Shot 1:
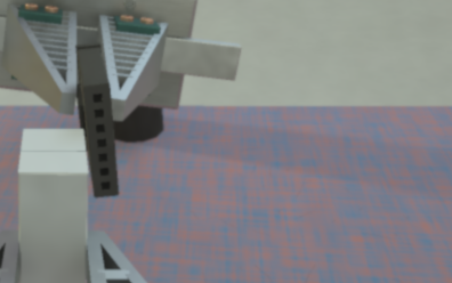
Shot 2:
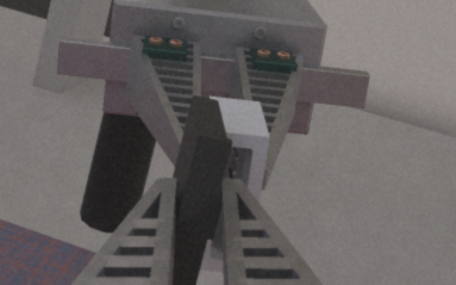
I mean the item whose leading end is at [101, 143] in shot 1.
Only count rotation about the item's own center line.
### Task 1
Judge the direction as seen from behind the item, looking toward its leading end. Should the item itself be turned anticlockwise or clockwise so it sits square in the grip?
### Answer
anticlockwise
